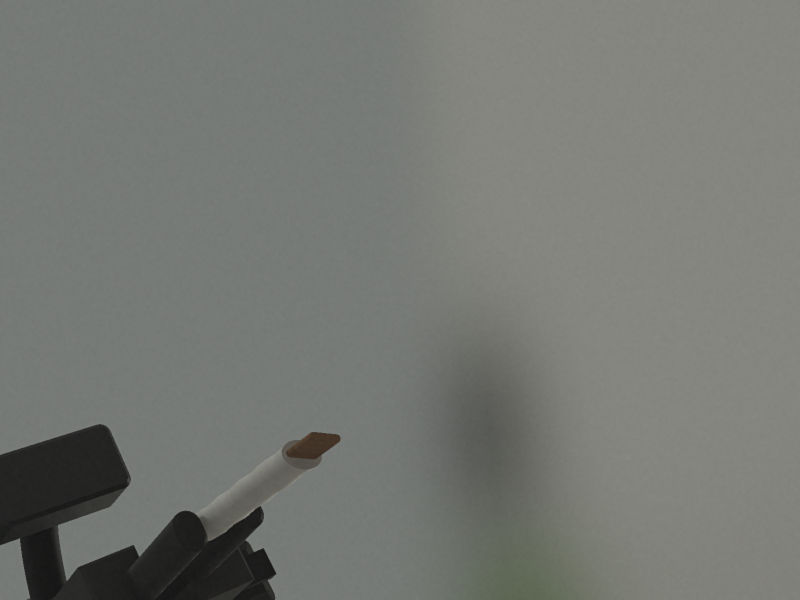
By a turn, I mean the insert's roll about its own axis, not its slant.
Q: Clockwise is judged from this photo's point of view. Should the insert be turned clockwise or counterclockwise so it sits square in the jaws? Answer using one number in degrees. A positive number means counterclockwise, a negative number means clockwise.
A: +24.2

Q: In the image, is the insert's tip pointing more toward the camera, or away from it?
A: toward
